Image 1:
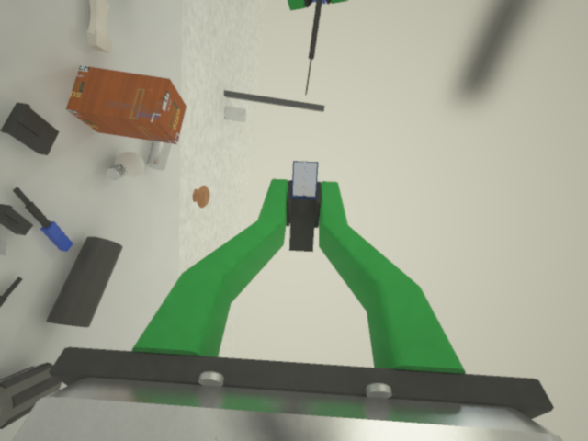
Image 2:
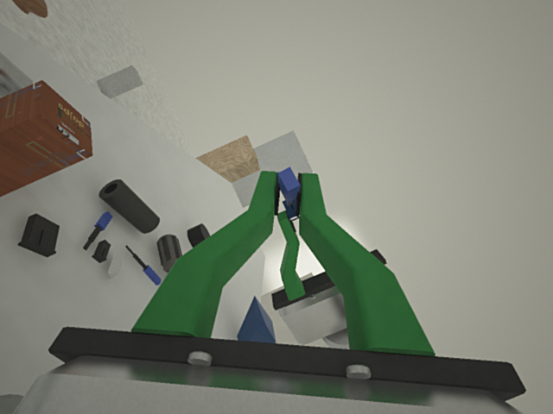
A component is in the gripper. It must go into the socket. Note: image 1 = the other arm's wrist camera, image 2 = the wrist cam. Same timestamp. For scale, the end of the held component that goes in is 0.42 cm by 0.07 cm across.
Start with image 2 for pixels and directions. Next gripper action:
Swing the component's rear end 5 degrees left and 2 degrees toward the bottom of the picture, pivoting on its tip. Twist it 4 degrees clockwise, as seen from its rear end. Move the component 1.3 mm right. Then guide it straight in.
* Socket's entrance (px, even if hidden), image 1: (305, 161)
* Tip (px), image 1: (306, 93)
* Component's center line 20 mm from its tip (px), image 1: (313, 41)
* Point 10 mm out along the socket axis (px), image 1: (306, 138)
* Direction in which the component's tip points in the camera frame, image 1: [-0.14, 0.97, 0.18]
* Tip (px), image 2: (287, 203)
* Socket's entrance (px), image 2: (292, 207)
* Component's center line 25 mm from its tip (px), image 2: (287, 196)
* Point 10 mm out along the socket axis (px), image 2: (291, 206)
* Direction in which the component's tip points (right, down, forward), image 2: [0.03, 0.13, 0.99]
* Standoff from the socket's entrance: 27.8 mm
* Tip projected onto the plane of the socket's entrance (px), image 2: (290, 207)
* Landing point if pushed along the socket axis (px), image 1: (302, 161)
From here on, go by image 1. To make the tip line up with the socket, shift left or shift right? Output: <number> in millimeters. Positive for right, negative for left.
1.3
